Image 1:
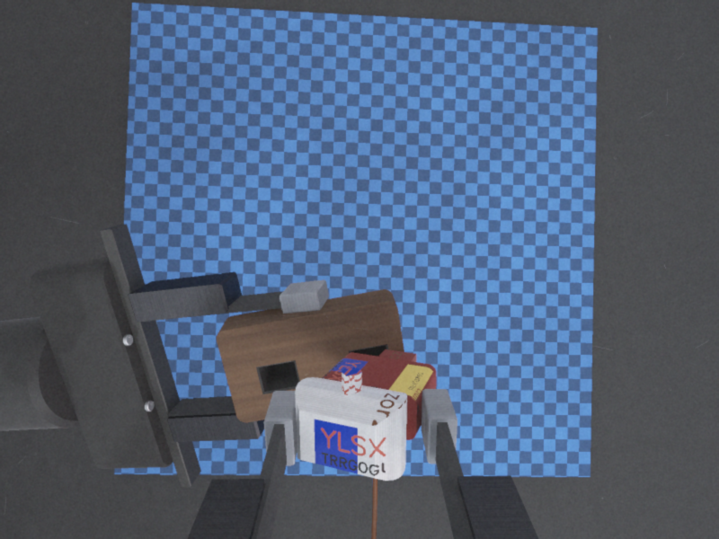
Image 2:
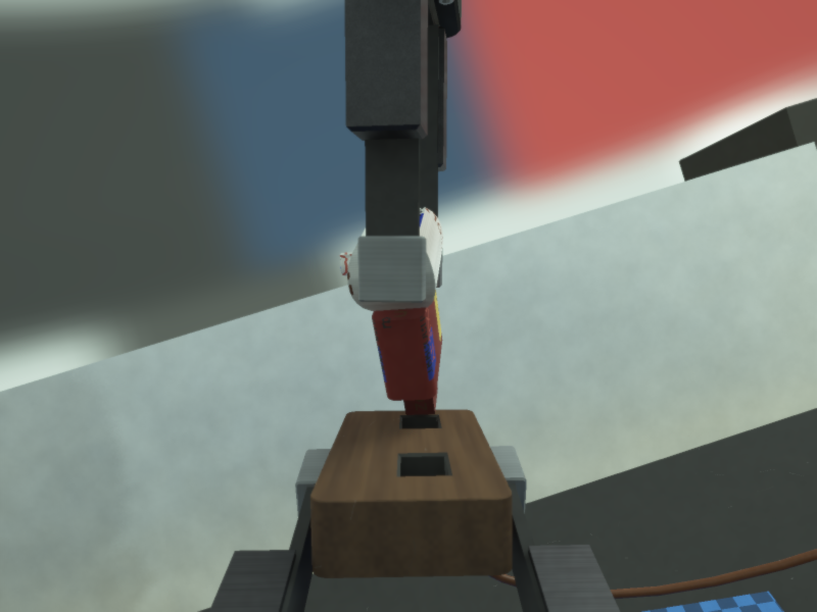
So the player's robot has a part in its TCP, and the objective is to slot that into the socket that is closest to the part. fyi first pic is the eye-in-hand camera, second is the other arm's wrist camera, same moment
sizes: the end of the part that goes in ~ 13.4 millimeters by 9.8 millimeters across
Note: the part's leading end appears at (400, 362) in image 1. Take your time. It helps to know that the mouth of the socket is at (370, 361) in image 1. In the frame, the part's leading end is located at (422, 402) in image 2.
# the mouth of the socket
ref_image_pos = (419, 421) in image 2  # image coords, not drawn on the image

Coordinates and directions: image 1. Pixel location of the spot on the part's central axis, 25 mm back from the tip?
(381, 387)

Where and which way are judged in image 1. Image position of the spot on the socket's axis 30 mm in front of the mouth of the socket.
(377, 399)

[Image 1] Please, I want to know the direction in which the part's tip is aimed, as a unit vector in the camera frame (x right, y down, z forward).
[0.37, -0.19, 0.91]

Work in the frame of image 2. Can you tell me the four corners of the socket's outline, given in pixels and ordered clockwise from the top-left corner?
(402, 415), (436, 414), (439, 427), (401, 428)

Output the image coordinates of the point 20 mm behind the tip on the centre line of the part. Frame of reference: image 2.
(414, 353)

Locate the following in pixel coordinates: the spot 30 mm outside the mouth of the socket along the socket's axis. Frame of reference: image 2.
(418, 327)

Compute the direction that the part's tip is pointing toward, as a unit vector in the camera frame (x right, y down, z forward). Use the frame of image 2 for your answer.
[0.14, 0.88, 0.46]

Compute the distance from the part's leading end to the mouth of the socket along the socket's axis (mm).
3.1

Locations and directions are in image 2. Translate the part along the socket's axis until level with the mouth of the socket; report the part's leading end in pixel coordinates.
(422, 411)

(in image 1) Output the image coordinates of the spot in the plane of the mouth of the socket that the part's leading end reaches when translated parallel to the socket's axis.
(399, 358)

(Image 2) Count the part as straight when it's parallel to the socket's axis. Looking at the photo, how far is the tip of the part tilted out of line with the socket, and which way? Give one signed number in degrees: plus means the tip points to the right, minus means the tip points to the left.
7°

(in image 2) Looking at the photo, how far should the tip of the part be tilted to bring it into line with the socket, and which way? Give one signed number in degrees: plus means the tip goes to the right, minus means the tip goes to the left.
-7°

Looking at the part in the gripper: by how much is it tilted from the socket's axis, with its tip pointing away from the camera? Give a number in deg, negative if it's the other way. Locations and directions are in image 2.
24

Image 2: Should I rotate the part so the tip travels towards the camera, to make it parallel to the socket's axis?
yes

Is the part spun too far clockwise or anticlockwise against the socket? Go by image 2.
clockwise

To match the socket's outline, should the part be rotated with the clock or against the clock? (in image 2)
against

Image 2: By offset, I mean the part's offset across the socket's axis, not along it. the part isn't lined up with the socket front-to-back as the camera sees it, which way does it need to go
forward, toward the camera

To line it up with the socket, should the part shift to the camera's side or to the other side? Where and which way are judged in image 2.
the camera's side

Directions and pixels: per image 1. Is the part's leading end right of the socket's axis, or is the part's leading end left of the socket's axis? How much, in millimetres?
12.2 mm right
